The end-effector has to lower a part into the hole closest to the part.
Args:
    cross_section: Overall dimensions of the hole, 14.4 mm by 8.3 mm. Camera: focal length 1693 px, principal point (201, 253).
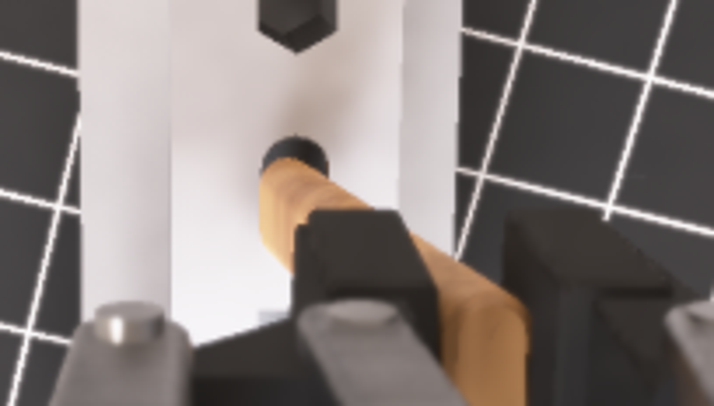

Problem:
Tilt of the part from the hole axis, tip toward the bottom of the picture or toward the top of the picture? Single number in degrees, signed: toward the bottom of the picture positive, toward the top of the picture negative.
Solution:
3
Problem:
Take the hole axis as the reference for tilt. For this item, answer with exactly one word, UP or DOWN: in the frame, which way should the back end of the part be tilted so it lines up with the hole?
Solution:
DOWN
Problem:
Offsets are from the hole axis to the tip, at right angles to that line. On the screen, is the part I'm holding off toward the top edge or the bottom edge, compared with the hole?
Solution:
bottom
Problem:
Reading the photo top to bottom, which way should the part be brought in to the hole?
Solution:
Toward the top
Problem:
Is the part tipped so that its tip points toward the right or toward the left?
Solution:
Its tip points toward the left.
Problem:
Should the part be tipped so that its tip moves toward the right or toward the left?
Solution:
Its tip should move toward the right.
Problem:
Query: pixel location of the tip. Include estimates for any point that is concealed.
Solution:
(285, 207)
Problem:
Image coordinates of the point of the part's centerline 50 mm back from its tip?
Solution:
(365, 272)
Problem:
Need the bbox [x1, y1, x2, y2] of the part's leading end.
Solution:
[265, 164, 306, 249]
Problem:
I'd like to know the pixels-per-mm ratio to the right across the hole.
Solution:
7.3
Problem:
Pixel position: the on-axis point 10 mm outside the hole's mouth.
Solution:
(301, 206)
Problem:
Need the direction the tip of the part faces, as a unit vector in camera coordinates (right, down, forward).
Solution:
[-0.12, -0.17, 0.98]
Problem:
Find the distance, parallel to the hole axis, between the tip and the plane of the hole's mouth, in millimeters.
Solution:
Unclear from nearly end-on: about 0 to 8 mm. A side view would settle it.
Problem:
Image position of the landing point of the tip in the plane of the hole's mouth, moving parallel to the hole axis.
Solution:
(285, 206)
